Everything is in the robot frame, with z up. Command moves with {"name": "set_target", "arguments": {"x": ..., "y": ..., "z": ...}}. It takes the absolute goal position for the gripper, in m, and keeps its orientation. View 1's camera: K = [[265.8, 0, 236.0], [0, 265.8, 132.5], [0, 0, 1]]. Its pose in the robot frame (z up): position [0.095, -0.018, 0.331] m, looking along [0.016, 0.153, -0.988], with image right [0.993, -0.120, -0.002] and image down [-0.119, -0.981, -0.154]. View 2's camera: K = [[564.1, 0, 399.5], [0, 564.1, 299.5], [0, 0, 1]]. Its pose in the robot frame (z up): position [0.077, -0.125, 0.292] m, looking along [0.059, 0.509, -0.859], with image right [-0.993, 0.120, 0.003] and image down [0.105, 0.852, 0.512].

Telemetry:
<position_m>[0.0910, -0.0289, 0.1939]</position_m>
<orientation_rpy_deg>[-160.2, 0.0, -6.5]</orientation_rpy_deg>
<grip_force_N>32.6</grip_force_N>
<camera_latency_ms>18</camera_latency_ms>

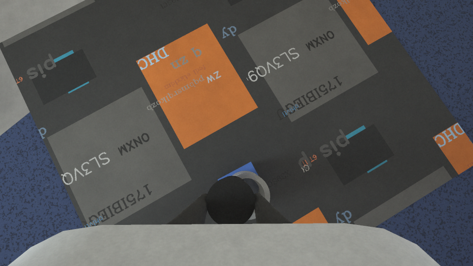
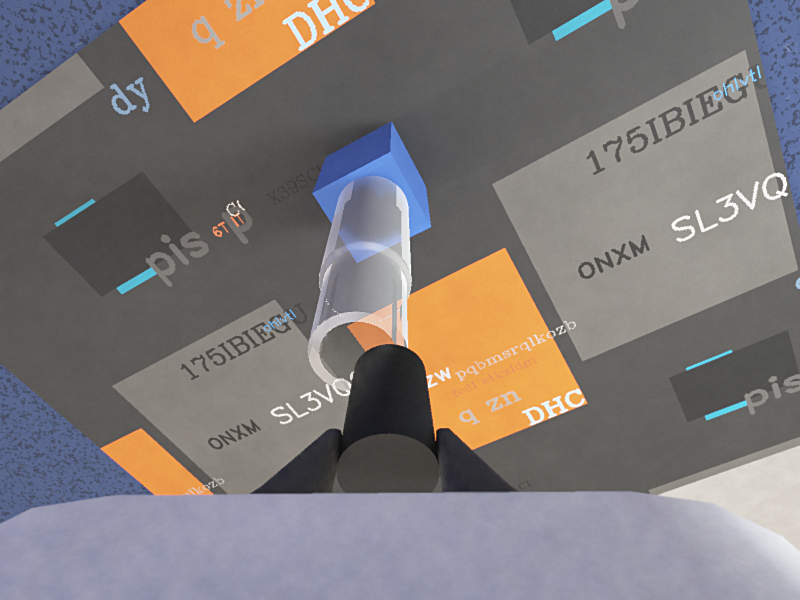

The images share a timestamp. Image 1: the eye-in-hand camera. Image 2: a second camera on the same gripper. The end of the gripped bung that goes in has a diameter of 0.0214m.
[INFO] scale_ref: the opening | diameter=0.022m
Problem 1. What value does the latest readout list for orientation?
[-160.2, 0.0, -6.5]
